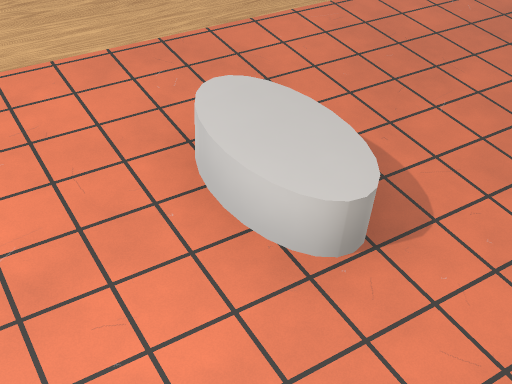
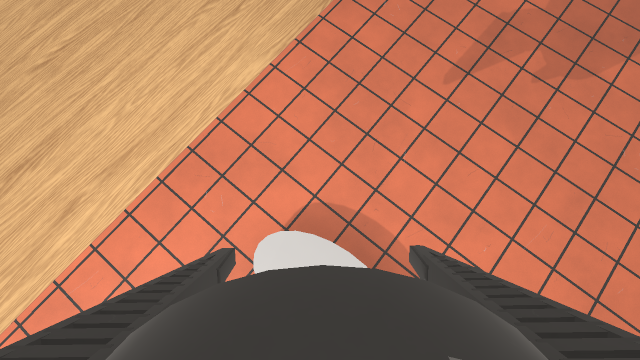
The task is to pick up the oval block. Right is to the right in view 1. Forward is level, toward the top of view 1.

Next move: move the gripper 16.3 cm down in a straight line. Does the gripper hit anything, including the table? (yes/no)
yes
